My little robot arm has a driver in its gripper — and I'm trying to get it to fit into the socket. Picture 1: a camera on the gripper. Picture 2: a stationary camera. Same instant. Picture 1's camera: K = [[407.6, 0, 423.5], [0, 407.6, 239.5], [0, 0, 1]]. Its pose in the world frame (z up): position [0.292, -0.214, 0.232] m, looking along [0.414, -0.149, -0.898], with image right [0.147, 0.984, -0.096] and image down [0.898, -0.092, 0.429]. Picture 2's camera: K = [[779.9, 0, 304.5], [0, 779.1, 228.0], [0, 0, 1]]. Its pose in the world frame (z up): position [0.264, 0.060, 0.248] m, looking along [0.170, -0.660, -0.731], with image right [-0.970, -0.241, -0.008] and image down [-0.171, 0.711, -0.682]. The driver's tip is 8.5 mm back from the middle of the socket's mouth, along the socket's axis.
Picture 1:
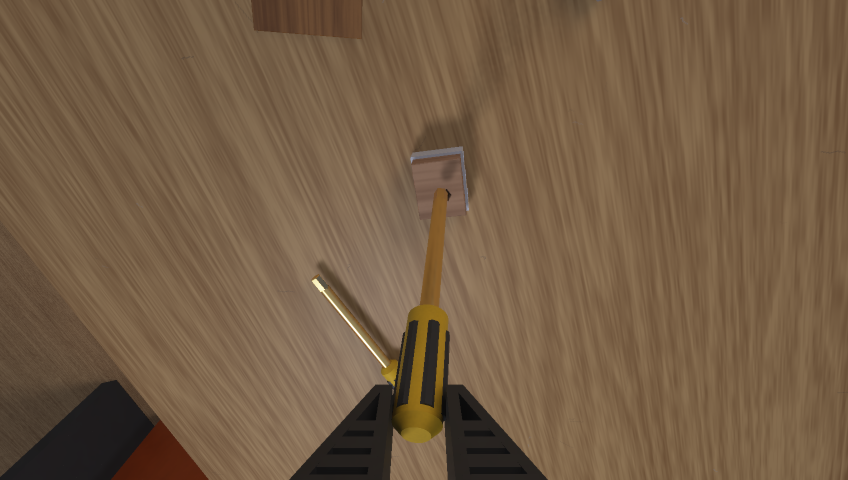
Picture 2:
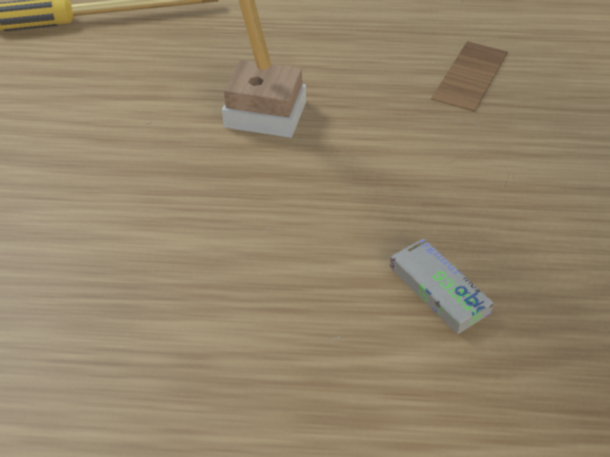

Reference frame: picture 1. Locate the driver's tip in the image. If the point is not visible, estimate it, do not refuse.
(441, 192)
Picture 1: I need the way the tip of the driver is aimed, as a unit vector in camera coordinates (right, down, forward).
[0.09, -0.60, 0.79]
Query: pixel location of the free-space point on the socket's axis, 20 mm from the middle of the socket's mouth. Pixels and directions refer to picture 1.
(441, 208)
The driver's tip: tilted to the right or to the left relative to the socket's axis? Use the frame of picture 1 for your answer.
left
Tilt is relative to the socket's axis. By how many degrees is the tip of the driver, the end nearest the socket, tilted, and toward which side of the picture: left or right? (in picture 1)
2.0° to the left
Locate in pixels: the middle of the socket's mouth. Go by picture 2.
(256, 80)
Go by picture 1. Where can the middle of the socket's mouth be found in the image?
(444, 195)
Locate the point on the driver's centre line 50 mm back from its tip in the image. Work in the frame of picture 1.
(434, 253)
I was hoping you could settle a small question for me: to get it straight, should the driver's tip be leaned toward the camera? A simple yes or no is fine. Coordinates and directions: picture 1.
No
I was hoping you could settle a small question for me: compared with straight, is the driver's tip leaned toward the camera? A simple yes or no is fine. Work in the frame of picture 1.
Yes
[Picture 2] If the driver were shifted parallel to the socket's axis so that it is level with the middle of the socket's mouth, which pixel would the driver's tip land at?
(265, 81)
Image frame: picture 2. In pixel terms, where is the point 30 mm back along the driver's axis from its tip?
(249, 9)
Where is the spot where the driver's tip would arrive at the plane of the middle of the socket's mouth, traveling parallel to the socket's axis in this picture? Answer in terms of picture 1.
(441, 187)
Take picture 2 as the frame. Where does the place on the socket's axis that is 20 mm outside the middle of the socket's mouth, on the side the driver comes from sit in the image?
(253, 45)
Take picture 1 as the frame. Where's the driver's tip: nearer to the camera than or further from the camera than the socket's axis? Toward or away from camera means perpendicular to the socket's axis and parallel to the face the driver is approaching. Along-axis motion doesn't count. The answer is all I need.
nearer
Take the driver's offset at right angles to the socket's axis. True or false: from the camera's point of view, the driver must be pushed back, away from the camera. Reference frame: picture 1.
True
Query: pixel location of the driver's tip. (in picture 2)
(264, 66)
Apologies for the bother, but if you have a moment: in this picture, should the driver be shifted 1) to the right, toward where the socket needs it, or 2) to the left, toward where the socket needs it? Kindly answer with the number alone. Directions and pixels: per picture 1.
1
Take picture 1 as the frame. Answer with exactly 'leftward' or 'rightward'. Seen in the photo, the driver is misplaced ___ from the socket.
leftward
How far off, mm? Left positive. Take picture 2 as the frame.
-4 mm
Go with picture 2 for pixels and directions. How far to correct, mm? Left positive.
4 mm
